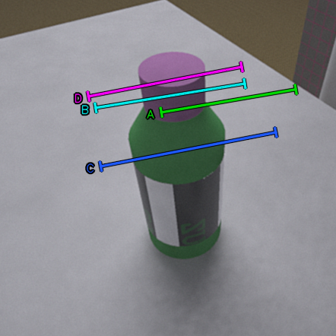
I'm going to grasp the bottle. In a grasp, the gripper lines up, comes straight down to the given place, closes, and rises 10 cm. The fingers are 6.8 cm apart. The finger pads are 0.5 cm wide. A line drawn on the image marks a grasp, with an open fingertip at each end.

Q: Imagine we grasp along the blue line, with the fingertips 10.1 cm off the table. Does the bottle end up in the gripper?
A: No
